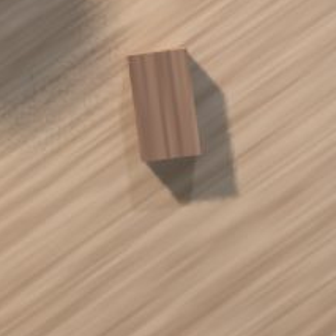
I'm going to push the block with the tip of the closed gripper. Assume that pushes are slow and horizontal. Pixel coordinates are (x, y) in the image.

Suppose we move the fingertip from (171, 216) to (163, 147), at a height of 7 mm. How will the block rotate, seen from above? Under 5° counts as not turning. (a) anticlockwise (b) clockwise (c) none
c
